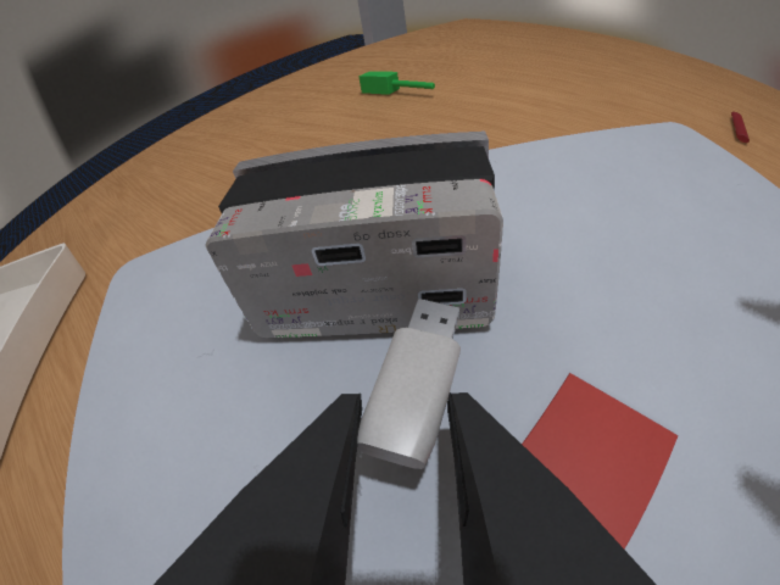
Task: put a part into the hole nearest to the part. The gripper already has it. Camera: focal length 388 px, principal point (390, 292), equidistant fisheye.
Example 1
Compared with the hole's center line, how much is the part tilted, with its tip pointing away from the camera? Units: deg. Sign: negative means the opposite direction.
-2

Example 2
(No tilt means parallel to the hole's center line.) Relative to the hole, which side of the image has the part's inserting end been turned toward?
Right

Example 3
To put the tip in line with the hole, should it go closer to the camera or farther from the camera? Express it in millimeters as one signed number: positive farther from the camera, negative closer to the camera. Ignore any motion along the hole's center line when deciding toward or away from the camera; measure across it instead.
3.3

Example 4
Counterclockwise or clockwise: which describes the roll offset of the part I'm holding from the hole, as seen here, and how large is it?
Clockwise, 6°.

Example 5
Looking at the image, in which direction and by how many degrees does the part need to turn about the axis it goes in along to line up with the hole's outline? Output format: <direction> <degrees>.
counterclockwise 6
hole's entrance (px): (442, 297)
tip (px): (438, 307)
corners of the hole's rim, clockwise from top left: (420, 292), (463, 290), (463, 301), (421, 304)
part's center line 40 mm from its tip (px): (395, 440)
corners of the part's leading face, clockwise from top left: (418, 297), (460, 307), (458, 317), (417, 307)
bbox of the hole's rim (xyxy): [420, 290, 463, 304]
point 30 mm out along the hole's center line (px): (448, 385)
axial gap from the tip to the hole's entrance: 6.9 mm
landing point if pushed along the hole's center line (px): (437, 289)
